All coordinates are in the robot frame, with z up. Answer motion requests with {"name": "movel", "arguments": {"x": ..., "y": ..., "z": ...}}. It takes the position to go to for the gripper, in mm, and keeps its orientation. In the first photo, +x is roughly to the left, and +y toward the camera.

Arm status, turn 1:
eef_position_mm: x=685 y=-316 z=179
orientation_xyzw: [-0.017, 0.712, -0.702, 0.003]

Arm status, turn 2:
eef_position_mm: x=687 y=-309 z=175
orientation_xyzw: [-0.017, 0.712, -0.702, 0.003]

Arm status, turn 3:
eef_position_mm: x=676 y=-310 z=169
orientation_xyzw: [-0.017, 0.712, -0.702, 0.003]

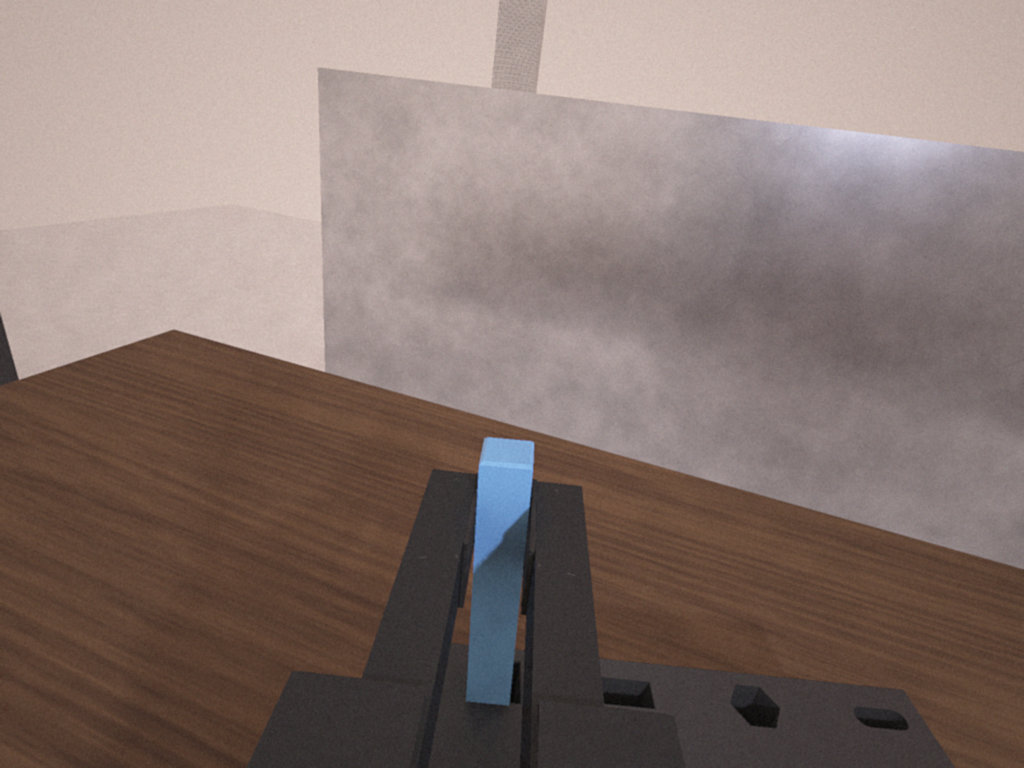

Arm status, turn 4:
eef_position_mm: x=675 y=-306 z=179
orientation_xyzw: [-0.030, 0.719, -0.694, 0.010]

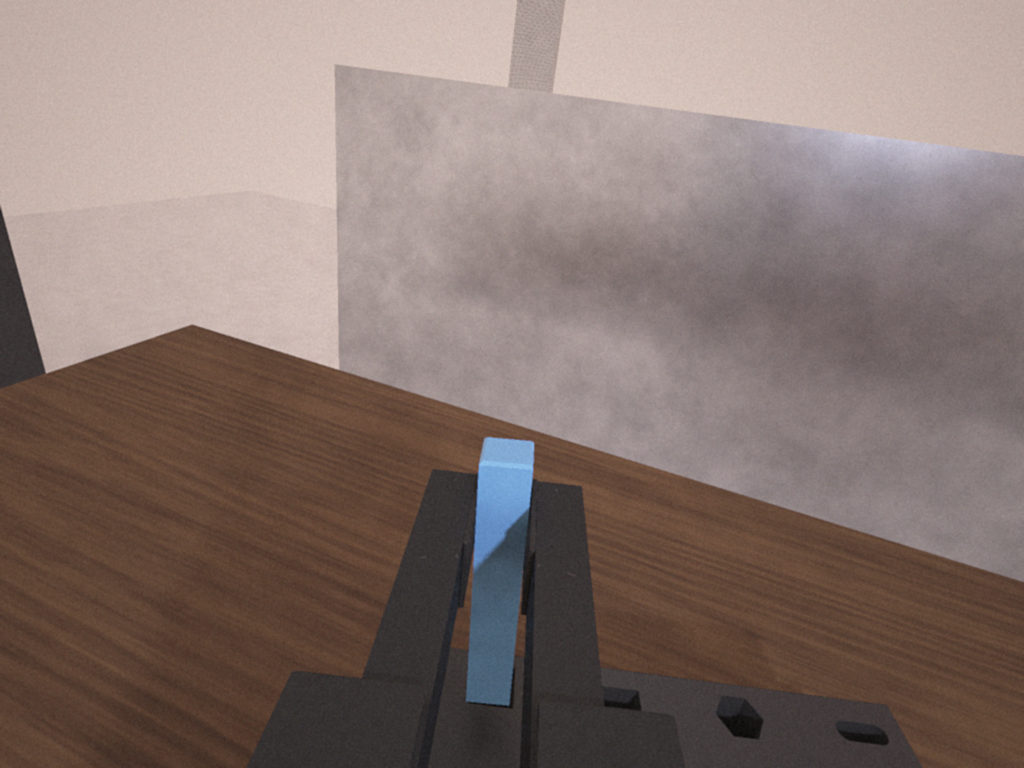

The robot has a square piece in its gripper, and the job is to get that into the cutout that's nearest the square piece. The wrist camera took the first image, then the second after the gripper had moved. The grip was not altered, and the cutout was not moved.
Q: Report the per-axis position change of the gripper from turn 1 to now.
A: x=-10 y=10 z=0
